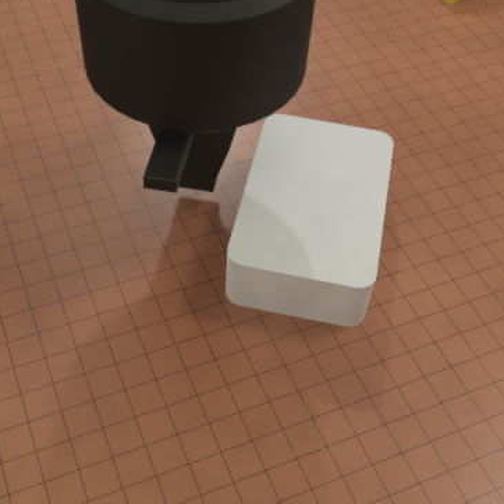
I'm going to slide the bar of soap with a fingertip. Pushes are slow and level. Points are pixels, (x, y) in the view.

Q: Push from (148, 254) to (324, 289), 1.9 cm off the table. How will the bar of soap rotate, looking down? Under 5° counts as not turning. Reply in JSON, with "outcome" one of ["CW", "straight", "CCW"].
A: {"outcome": "CCW"}
